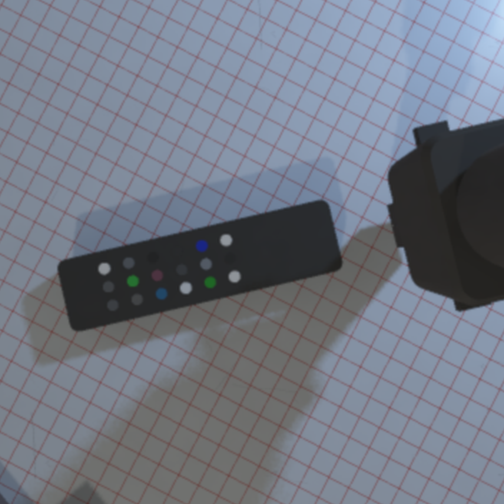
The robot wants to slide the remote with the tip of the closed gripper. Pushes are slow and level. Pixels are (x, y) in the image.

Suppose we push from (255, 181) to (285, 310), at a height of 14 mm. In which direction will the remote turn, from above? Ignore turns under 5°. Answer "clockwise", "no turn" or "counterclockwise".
clockwise
